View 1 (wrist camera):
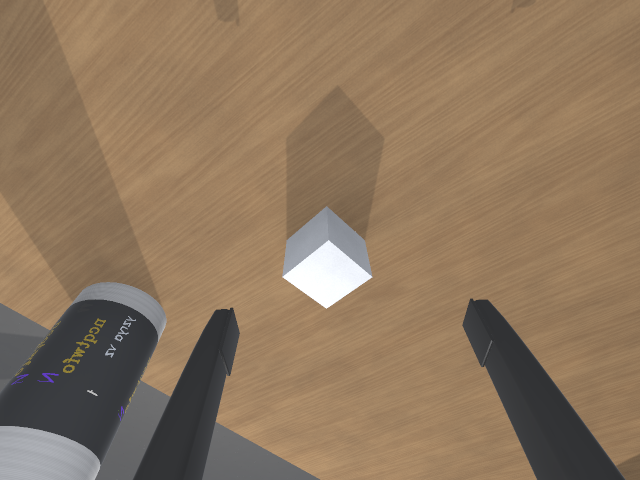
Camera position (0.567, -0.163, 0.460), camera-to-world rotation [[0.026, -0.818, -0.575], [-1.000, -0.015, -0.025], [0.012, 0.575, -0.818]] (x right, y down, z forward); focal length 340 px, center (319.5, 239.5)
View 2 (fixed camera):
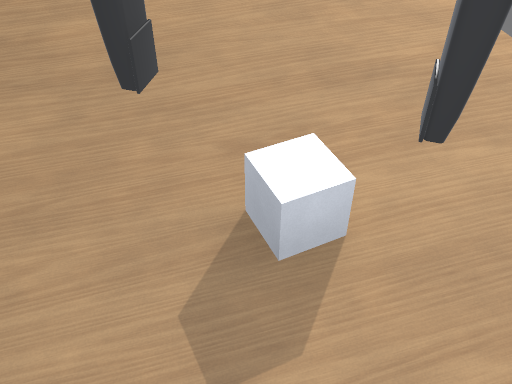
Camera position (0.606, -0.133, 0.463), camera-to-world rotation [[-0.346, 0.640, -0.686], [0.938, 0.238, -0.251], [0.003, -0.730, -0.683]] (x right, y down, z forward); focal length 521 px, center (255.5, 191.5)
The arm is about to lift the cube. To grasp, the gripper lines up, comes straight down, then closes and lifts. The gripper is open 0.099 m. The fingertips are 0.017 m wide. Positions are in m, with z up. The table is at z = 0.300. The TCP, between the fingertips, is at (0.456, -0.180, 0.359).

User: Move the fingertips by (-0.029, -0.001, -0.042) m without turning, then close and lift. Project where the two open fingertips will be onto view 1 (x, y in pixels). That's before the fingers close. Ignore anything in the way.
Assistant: (258, 299) and (428, 293)

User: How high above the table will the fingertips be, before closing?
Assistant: 0.017 m

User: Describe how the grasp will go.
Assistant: It slips out as the fingers close.

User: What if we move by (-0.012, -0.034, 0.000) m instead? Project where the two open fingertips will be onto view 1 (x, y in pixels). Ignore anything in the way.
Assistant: (314, 338) and (532, 330)

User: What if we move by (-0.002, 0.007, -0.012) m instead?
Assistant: (226, 304) and (439, 296)

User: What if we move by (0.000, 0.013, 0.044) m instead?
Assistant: (171, 423) and (474, 413)

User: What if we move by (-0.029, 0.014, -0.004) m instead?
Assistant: (215, 354) and (417, 347)

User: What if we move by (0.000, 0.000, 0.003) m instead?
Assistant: (235, 326) and (468, 318)

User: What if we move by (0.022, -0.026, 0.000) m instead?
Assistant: (296, 282) and (546, 273)

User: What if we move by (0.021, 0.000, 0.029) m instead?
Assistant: (212, 344) and (516, 333)
